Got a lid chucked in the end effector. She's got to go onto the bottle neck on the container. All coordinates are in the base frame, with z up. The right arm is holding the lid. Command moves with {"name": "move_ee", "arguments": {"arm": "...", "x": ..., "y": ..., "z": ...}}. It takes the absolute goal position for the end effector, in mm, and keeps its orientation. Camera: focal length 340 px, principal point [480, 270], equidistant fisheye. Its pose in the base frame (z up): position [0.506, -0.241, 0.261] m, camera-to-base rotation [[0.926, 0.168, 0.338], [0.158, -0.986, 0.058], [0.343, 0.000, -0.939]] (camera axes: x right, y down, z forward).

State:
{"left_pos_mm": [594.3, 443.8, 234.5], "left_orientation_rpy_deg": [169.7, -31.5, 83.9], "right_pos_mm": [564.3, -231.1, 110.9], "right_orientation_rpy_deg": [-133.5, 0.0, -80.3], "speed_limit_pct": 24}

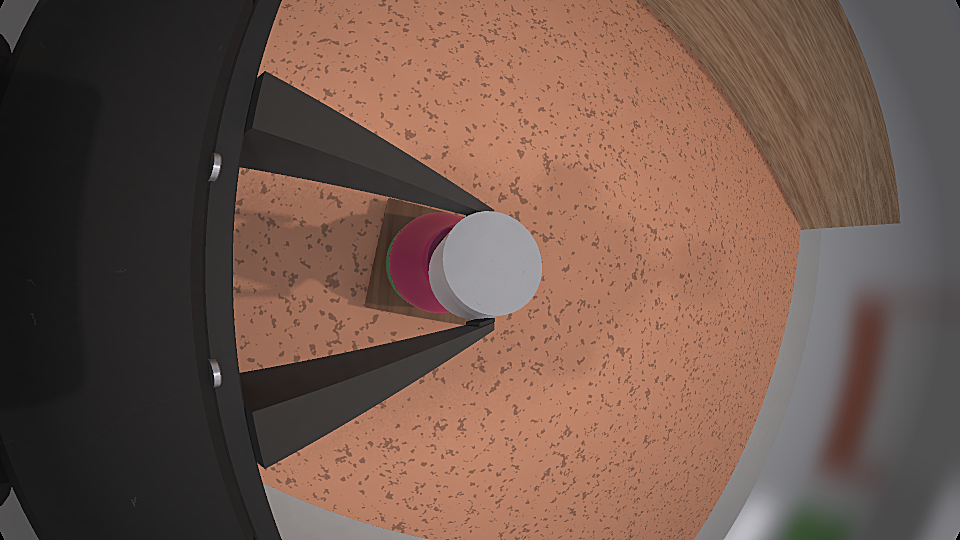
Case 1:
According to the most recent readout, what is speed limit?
24%
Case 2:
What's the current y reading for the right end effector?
-231.1
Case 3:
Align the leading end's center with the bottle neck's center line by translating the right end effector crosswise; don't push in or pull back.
{"name": "move_ee", "arguments": {"arm": "right", "x": 561.2, "y": -224.8, "z": 110.9}}
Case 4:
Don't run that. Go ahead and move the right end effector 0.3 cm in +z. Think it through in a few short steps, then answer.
Now at [564.3, -231.1, 110.9]
Move by [0.0, 0.0, 3.0]
x: 564.3 + 0.0 = 564.3
y: -231.1 + 0.0 = -231.1
z: 110.9 + 3.0 = 113.9
=> {"name": "move_ee", "arguments": {"arm": "right", "x": 564.3, "y": -231.1, "z": 113.9}}
